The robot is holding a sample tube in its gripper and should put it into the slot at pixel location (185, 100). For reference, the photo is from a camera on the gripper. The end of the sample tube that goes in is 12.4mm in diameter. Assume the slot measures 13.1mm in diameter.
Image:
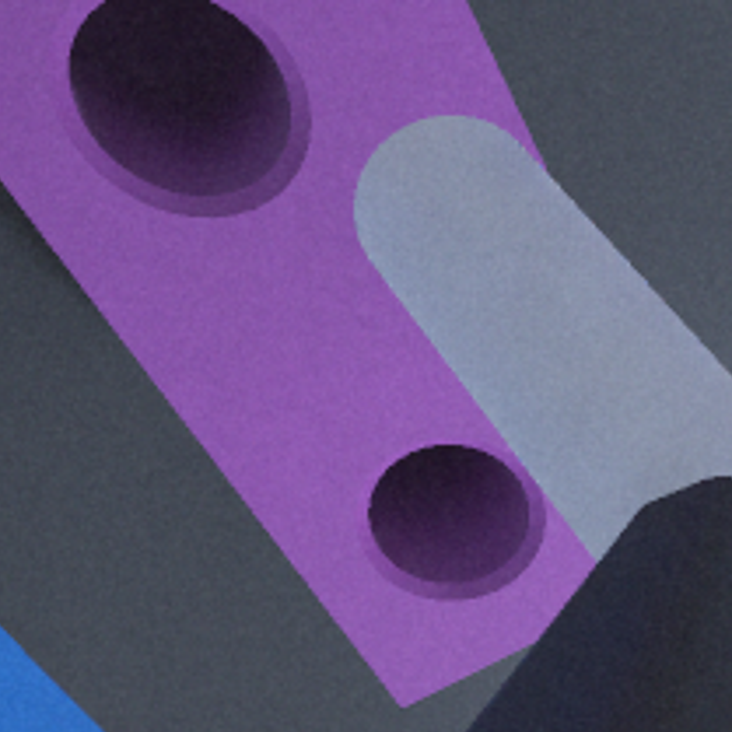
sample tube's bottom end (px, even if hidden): (447, 204)
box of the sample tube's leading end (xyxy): [359, 118, 531, 284]
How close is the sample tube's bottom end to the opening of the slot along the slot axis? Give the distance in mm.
Unclear from nearly end-on: roughly 7 to 21 mm. A side view would help.
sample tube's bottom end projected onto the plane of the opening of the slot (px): (399, 129)
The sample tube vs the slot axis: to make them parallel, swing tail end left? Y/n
yes
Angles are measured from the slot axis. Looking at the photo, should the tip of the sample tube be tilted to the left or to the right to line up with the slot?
To the right.
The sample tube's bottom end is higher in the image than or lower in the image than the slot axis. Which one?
lower
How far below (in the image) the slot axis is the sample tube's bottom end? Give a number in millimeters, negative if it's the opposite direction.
3.7
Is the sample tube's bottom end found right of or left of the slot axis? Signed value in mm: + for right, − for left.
13.0
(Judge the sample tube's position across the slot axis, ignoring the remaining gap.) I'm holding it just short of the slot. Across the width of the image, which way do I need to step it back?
To the left.
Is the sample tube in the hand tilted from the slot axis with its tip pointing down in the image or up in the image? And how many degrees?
up, 11 degrees
